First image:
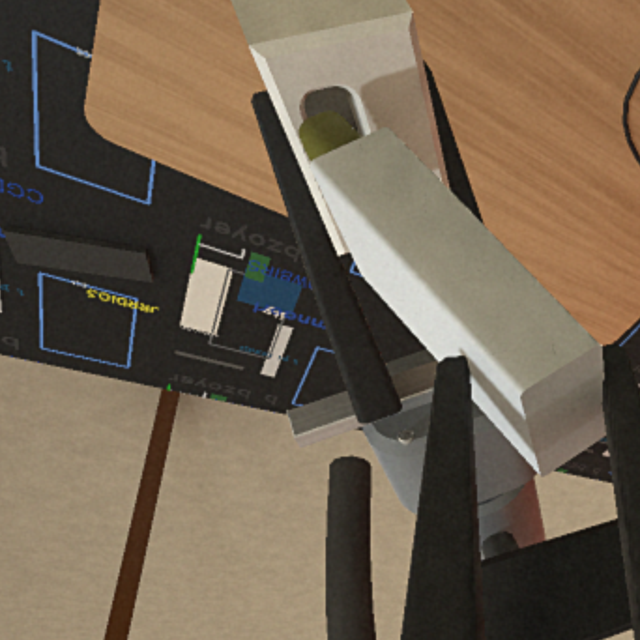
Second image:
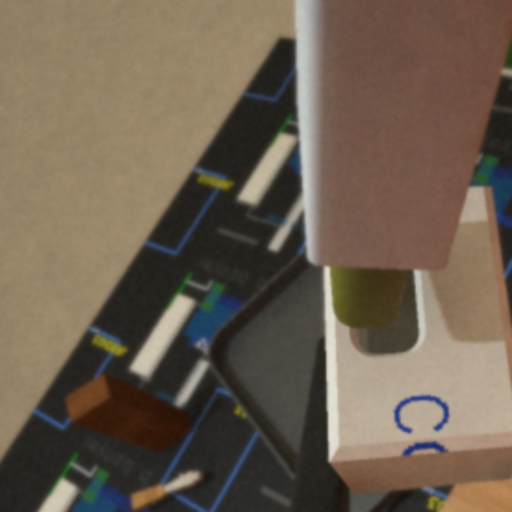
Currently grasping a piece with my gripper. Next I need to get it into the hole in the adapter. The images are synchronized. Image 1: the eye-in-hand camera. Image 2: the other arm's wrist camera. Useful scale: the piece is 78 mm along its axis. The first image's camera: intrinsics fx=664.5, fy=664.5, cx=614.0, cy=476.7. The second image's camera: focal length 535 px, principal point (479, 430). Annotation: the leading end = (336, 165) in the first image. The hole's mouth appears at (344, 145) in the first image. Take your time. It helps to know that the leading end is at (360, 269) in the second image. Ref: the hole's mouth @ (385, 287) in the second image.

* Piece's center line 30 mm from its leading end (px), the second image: (382, 67)
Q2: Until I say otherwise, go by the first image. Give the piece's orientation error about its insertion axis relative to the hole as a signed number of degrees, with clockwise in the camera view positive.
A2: -3°
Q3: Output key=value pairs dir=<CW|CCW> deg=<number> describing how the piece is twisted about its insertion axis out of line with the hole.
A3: dir=CCW deg=3
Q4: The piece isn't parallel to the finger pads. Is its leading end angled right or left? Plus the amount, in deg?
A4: Left, 30°
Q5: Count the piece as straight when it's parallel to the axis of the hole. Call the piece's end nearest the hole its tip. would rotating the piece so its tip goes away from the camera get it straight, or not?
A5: no
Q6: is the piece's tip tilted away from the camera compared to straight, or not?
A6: yes
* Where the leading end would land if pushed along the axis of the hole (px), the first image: (329, 149)
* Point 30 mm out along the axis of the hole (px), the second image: (355, 124)
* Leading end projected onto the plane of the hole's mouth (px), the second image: (365, 289)
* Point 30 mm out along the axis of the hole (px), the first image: (388, 243)
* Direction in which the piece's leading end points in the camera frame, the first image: [-0.62, -0.67, 0.41]
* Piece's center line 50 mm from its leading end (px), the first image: (471, 310)
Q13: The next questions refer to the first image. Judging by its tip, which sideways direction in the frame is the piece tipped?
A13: Left
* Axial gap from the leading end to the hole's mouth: 5.4 mm
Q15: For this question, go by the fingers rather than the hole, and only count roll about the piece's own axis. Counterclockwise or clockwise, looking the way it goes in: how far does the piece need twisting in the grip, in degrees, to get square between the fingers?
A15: clockwise, 5 degrees
